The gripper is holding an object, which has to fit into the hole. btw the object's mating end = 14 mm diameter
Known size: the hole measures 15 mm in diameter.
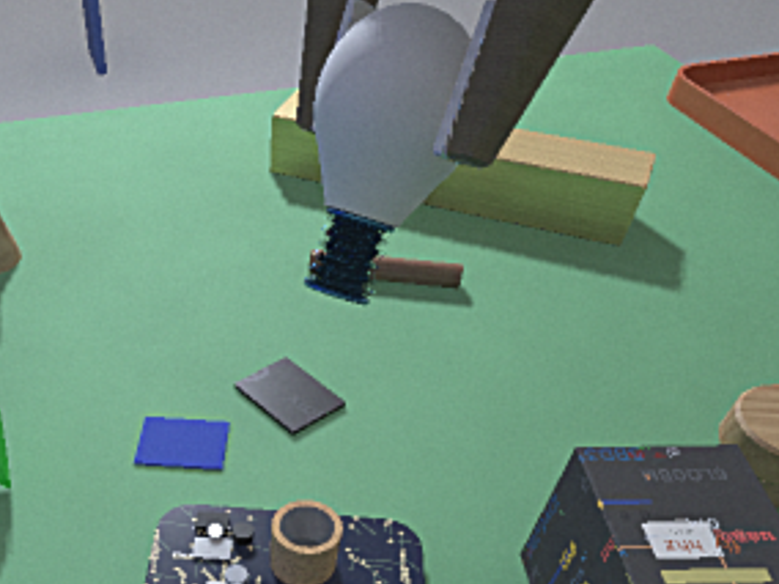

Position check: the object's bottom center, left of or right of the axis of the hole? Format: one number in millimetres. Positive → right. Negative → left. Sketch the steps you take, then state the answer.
Bottom at (335, 295), hole at (307, 526)
Gap along the axis ≈ 67.3 mm
Pushed straight in, it lands at (305, 524)
Its miss has a component of 2.0 px left
Scale that way ≈ 3.74 px/mm
Offset = 2.0 / 3.74 = 0.5 mm
Answer: -0.5

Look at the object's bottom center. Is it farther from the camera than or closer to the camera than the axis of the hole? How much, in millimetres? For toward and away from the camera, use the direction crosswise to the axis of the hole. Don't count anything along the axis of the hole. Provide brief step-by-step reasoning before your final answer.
Bottom at (335, 295), hole at (307, 526)
Gap along the axis ≈ 67.3 mm
Pushed straight in, it lands at (305, 524)
Its miss has a component of 1.7 px farther from the camera
Scale that way ≈ 2.81 px/mm
Offset = 1.7 / 2.81 = 0.6 mm
Answer: farther, 0.6 mm

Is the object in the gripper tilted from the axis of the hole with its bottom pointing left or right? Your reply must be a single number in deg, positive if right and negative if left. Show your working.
Bottom at (335, 295)
30 mm back along its center line: (394, 116)
If it were straight, that would be at (358, 123)
The difference has a component of 36.3 px right
At about 6.03 px/mm, that's 36.3 / 6.03 = 6.0 mm
Its rear end leans asin(6.0 / 30) = 12° that way, so its bottom points left
Answer: -12

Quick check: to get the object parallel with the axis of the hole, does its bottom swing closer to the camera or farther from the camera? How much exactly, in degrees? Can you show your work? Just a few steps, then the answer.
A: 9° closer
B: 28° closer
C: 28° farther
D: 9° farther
If it were straight, the object would be seen about 58° from end-on
It's seen about 86° from end-on
Its rear end leans 86 - 58 = 28° farther from the camera, so its bottom points closer to the camera
Answer: C
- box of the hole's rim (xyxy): [279, 505, 334, 547]
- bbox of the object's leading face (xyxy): [302, 284, 368, 305]
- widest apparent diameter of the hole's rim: 56 px
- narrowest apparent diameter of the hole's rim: 42 px
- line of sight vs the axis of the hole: 41°
